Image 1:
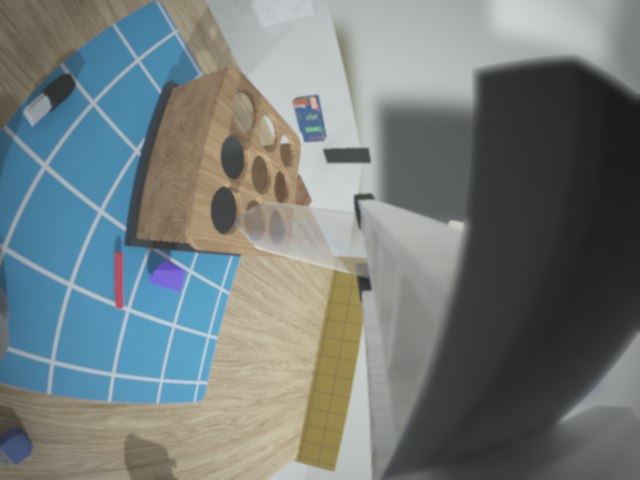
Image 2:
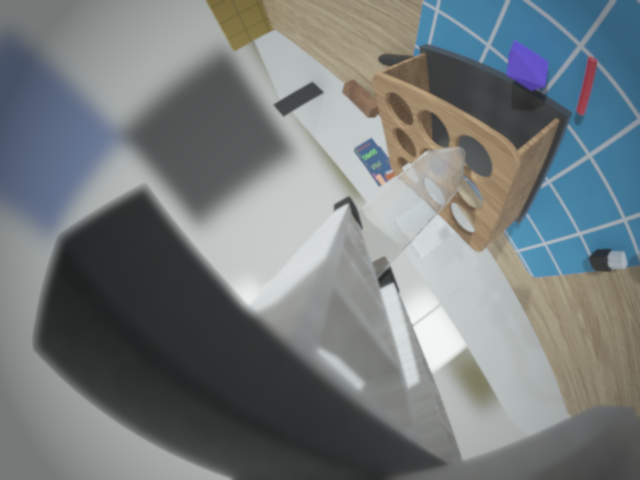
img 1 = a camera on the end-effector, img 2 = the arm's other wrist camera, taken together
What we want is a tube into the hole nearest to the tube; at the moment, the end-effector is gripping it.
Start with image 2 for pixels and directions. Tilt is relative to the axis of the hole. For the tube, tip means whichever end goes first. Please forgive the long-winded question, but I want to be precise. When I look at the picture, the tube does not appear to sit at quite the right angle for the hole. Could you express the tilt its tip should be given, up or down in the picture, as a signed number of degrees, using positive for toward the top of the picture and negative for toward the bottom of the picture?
-7°
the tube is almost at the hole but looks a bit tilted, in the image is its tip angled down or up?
its tip is angled up.
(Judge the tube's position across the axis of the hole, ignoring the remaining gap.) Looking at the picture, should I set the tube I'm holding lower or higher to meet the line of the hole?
lower
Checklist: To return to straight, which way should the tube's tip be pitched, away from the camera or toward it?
The tip should be pitched 14° toward the camera.
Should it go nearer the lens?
No
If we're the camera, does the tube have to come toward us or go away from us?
away from us
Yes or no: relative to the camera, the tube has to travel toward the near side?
No
